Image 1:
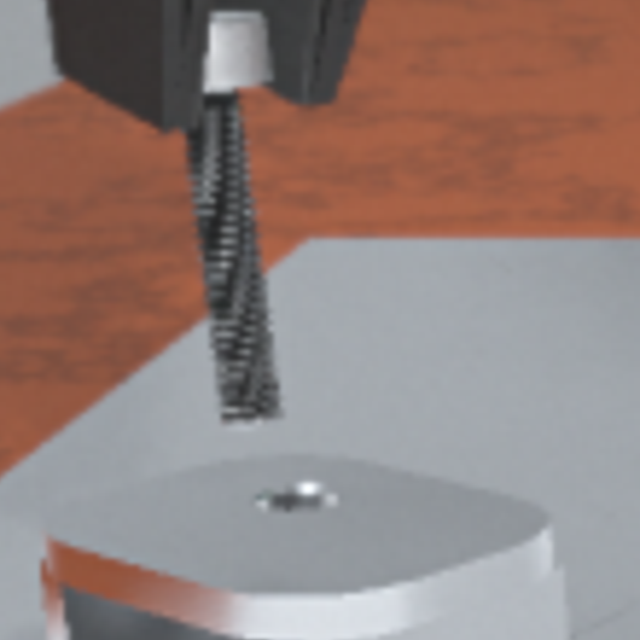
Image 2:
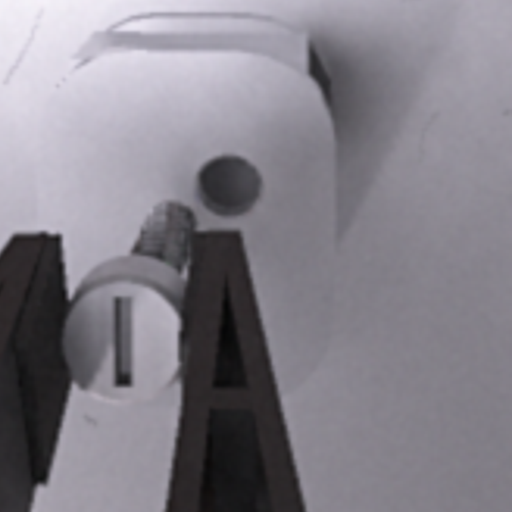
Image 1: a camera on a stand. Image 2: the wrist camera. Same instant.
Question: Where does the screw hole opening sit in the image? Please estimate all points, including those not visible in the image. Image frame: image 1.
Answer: (297, 498)

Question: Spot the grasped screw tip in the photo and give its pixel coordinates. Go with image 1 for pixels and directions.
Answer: (252, 420)

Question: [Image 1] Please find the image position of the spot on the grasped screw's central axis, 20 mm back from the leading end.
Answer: (223, 200)

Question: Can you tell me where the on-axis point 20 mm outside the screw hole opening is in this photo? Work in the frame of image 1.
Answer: (281, 288)

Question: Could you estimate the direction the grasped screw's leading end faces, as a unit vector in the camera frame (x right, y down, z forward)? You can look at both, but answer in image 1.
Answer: [0.08, 0.95, 0.30]

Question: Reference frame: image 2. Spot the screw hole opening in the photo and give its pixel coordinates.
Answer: (228, 188)

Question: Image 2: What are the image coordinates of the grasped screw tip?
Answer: (172, 225)

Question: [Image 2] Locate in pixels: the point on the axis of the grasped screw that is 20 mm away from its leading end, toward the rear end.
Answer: (148, 281)

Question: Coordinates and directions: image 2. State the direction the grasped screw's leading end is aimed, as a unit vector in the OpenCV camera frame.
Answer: [0.00, -0.07, 1.00]

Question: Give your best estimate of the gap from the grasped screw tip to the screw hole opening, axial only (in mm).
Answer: 8.9

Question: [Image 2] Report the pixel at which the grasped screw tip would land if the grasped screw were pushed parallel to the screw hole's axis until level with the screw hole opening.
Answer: (180, 199)

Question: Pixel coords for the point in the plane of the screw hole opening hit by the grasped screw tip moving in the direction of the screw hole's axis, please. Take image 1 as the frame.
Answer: (259, 514)

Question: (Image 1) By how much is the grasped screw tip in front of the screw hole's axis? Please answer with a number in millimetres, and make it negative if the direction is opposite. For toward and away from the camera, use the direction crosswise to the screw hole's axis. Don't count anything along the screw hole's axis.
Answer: 4.7

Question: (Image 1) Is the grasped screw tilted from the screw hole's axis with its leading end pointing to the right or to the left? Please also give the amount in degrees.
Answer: 2.9 degrees right

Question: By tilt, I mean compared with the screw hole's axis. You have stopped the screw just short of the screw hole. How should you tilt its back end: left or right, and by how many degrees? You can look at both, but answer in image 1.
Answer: Right, 2.9°

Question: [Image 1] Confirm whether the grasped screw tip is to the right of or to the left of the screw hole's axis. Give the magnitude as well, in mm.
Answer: 3.6 mm left

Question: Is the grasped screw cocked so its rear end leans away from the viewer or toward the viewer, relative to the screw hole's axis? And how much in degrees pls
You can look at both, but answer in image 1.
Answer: 3.0 degrees away

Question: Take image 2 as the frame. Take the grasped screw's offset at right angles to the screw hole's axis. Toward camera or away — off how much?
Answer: 2.7 mm away from the camera.

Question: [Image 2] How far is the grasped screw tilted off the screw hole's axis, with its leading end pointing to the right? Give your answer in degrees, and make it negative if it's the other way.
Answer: 1.4
